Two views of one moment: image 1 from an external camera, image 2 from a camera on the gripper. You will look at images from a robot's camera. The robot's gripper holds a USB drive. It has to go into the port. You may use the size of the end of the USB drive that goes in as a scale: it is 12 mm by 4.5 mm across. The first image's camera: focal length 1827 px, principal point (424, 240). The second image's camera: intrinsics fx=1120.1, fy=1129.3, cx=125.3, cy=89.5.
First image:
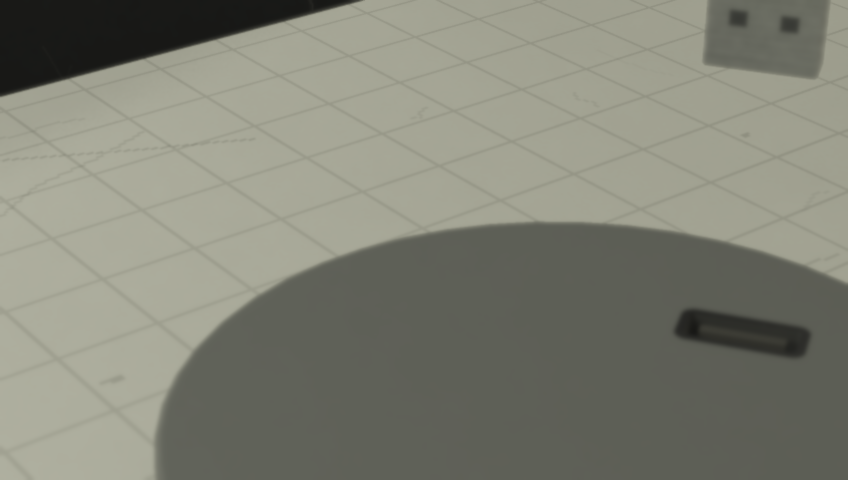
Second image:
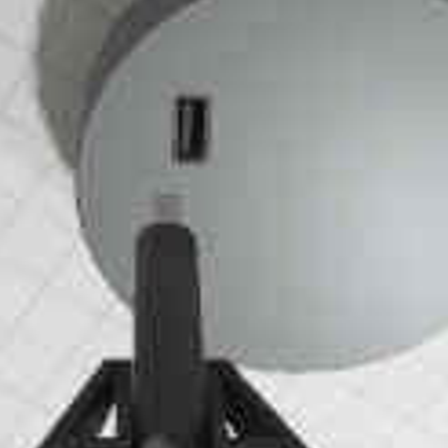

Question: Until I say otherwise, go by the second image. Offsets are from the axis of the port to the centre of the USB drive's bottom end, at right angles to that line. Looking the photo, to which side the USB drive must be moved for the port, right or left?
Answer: Right

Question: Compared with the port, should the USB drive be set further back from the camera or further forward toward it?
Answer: Further forward

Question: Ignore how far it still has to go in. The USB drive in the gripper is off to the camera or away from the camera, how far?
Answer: Away from the camera, 1.2 mm.
